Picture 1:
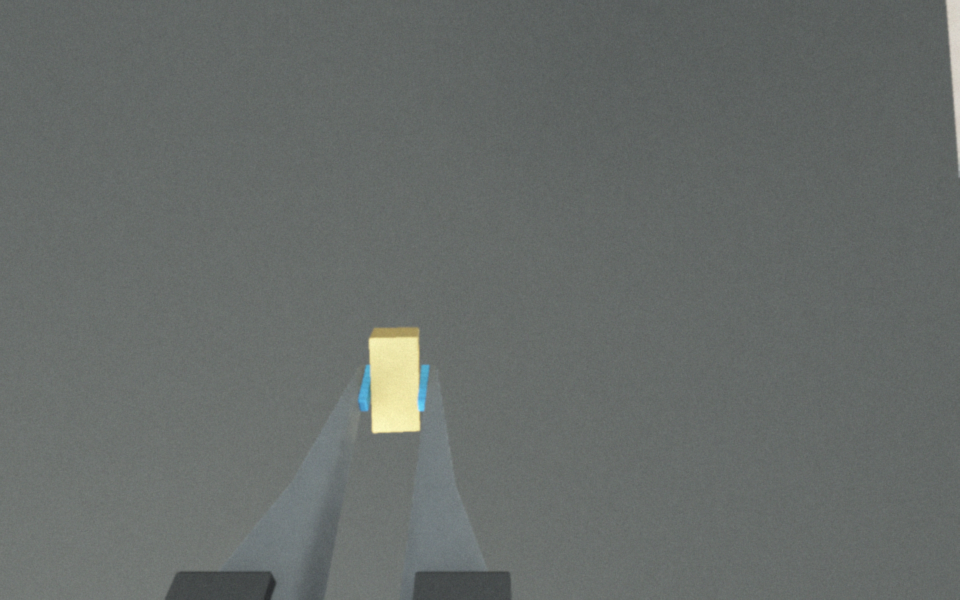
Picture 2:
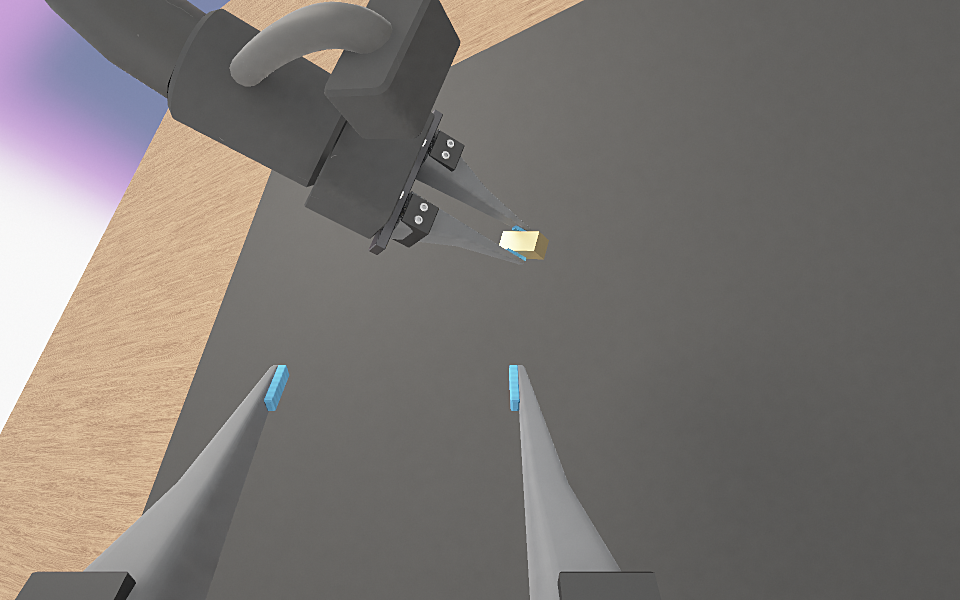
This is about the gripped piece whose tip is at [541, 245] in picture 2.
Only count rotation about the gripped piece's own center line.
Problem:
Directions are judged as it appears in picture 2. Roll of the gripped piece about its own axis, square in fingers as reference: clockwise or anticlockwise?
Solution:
anticlockwise
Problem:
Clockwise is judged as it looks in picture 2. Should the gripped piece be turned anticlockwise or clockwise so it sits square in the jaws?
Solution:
clockwise
